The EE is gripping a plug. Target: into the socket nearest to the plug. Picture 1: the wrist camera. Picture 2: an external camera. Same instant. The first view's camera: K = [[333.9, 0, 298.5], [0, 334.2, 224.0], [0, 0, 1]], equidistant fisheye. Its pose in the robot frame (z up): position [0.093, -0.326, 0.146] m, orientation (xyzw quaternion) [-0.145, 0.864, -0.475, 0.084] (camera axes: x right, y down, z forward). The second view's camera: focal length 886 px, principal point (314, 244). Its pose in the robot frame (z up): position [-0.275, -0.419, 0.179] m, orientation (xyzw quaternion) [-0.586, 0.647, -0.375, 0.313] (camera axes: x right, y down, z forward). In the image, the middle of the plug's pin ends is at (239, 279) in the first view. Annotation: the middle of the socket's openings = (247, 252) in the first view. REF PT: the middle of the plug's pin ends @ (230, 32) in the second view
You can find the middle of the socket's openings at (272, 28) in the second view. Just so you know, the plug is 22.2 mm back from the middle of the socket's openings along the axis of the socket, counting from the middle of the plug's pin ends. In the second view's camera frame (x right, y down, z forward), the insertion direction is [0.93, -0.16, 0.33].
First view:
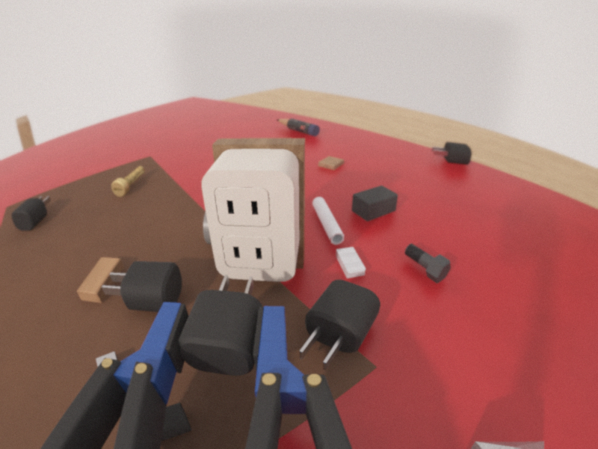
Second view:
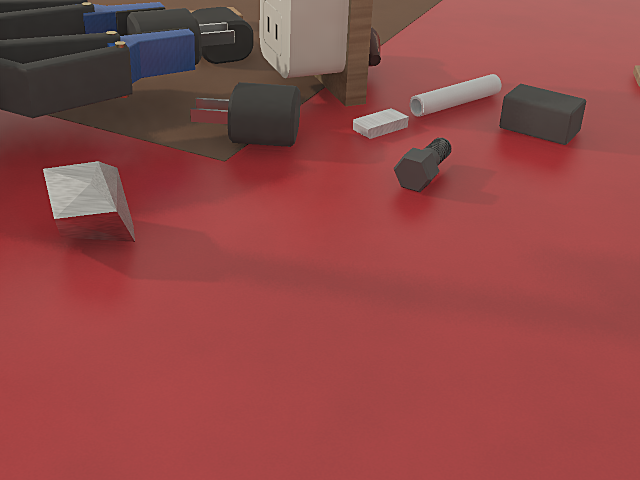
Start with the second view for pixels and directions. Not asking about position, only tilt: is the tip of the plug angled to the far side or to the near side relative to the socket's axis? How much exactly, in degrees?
0°
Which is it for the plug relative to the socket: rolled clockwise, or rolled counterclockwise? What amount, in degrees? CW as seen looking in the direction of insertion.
0°
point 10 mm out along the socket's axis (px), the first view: (243, 264)
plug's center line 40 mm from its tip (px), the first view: (219, 342)
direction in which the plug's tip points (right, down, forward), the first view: [0.09, -0.54, 0.84]
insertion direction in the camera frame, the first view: [0.08, -0.53, 0.84]
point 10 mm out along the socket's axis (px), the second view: (253, 29)
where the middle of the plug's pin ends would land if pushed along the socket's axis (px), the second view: (272, 28)
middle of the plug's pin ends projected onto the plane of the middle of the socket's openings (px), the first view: (248, 253)
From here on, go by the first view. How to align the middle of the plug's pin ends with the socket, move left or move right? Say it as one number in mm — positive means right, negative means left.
0
